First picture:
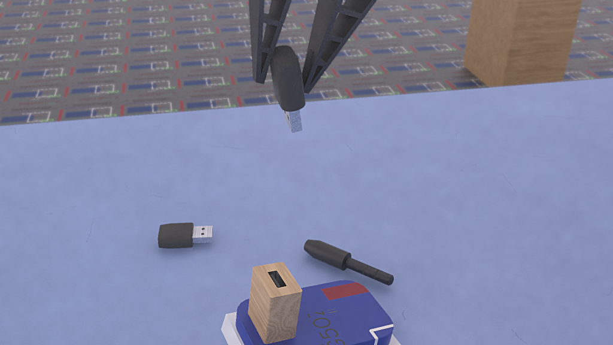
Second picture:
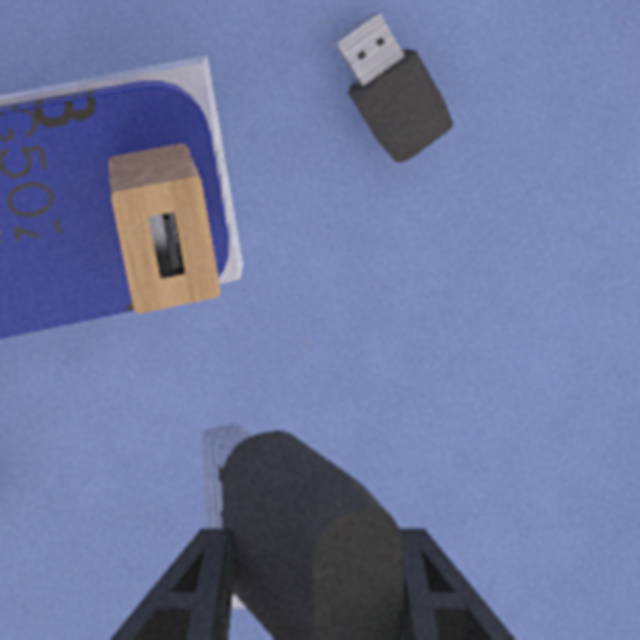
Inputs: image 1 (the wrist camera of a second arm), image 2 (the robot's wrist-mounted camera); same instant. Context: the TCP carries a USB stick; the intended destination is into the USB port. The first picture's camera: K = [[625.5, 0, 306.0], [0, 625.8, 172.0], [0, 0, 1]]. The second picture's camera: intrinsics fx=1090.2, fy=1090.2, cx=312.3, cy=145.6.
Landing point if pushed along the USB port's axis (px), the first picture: (274, 275)
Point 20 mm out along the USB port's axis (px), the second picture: (175, 282)
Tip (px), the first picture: (293, 124)
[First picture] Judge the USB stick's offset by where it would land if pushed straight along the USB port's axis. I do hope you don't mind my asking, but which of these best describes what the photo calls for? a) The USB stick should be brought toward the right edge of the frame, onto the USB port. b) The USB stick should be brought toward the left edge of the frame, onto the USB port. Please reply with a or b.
a
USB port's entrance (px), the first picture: (277, 279)
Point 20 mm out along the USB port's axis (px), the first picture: (281, 243)
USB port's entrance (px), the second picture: (167, 245)
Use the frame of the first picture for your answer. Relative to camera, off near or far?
Far
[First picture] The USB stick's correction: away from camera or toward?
Toward the camera.
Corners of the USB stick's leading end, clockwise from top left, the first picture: (284, 118), (294, 115), (302, 130), (292, 133)
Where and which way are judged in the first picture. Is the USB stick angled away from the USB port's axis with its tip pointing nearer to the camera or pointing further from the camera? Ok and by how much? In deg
Further, 12°
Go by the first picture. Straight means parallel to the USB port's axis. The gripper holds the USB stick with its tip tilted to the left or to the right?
The tip is tilted to the right.
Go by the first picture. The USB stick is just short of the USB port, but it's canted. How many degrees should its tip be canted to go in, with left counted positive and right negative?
+13°
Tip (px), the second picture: (221, 476)
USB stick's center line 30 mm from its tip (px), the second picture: (347, 589)
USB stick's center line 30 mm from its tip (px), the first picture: (284, 60)
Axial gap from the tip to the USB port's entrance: 78.3 mm
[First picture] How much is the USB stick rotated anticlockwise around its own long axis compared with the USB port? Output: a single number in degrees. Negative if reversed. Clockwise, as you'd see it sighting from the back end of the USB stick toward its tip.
-8
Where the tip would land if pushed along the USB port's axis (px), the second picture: (171, 260)
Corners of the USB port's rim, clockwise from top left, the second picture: (148, 216), (174, 211), (186, 274), (160, 279)
